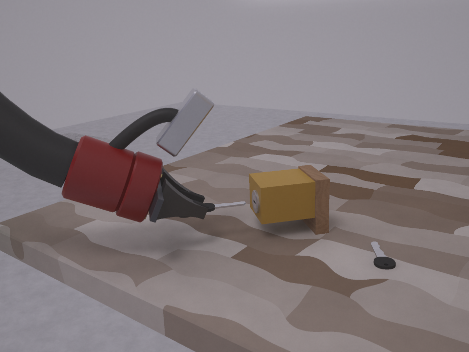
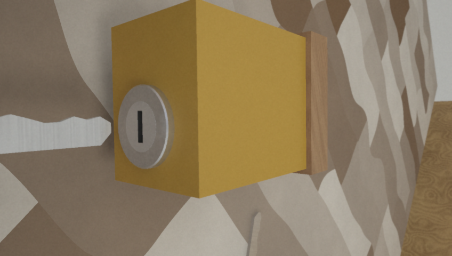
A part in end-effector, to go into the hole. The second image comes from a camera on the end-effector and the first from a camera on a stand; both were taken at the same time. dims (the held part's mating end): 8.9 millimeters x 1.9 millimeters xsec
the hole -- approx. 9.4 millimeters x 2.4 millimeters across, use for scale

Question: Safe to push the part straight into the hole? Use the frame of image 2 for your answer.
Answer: Yes. It's lined up and straight, so push it straight in.
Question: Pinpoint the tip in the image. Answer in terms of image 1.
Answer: (245, 202)
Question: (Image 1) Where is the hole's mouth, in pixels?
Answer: (254, 201)
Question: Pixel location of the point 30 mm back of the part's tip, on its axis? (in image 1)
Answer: (217, 206)
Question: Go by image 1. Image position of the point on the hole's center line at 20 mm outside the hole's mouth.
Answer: (236, 204)
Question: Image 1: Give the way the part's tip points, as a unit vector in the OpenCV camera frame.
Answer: [0.98, -0.10, 0.18]
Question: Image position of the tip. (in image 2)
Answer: (109, 127)
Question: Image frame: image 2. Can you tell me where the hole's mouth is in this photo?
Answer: (140, 126)
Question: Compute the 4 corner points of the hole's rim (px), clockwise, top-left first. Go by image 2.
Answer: (137, 110), (142, 110), (143, 143), (138, 142)
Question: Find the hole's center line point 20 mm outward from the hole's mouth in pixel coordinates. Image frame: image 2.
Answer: (70, 129)
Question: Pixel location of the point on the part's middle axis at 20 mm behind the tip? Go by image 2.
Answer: (26, 131)
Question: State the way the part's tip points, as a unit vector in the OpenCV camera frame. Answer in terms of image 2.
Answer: [0.65, -0.04, 0.76]
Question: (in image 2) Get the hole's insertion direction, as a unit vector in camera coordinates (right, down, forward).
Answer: [0.65, -0.04, 0.76]
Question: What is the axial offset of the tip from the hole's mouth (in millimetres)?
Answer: 9.9 mm
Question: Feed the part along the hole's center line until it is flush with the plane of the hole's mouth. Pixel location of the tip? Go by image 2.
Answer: (140, 126)
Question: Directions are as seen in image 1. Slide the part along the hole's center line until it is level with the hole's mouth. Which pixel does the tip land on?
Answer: (254, 201)
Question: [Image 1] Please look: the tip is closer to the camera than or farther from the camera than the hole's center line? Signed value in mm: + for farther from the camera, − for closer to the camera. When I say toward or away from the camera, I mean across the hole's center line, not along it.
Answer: 0.0
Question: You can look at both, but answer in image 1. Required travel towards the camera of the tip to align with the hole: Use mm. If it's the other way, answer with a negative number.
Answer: 0.0
